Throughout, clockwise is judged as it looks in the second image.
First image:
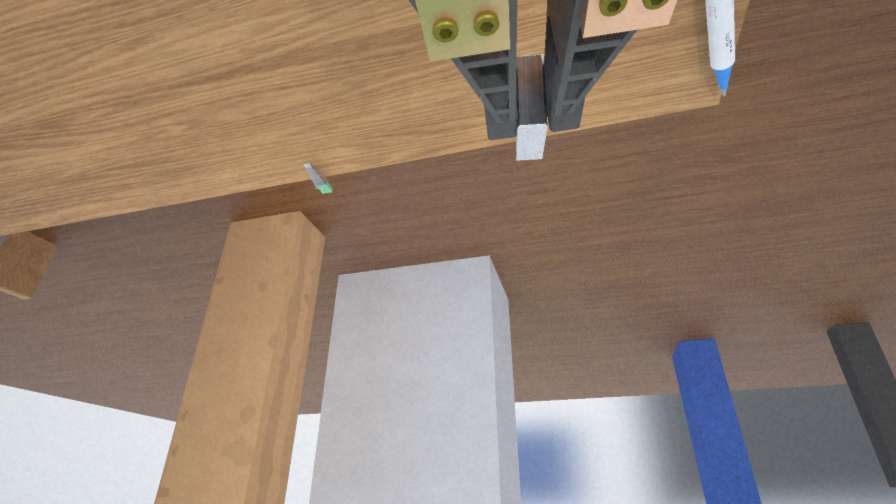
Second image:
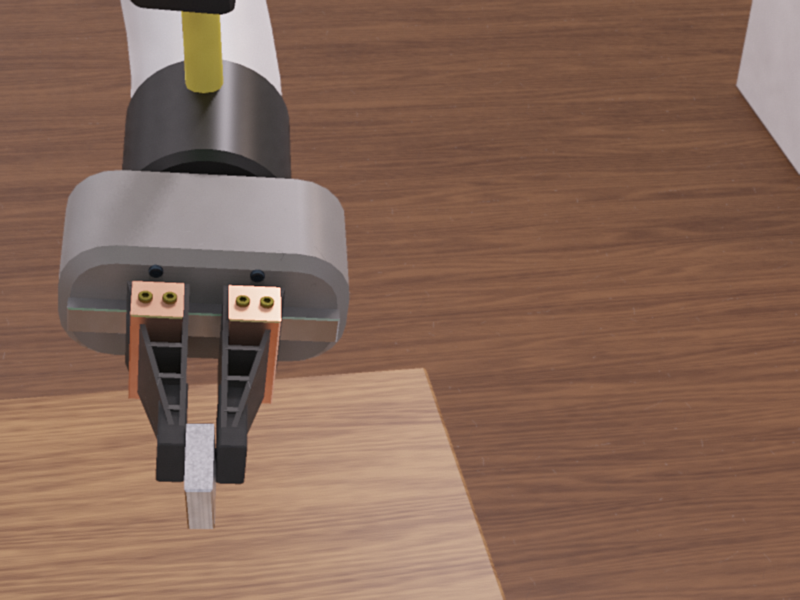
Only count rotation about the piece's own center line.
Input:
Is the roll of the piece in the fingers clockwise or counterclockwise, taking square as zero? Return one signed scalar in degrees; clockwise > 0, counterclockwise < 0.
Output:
-5
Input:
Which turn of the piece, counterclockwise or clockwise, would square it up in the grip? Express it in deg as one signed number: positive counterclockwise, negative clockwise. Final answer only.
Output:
-5
